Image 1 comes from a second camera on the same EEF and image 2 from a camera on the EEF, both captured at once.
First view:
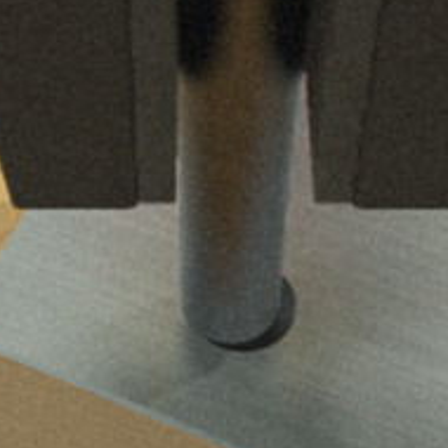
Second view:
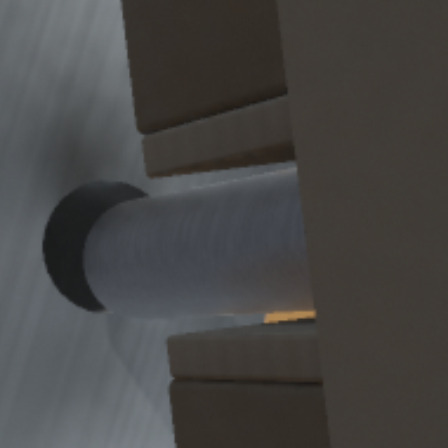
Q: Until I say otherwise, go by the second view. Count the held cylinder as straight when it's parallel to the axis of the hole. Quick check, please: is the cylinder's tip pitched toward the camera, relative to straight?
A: Yes
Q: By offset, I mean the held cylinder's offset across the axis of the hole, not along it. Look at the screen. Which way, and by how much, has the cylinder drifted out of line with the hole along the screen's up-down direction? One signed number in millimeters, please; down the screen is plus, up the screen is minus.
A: +1.1 mm
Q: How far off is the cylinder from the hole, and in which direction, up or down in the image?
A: 1.1 mm down
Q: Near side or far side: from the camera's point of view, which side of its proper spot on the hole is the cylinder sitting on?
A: Far side
